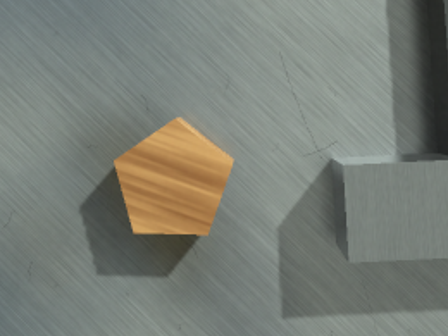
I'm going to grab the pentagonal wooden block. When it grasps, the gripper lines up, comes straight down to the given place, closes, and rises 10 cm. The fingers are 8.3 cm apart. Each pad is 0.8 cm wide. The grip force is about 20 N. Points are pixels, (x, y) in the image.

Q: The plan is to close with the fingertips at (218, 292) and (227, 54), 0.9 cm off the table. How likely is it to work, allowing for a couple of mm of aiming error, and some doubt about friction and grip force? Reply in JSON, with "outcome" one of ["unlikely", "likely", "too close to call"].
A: {"outcome": "too close to call"}
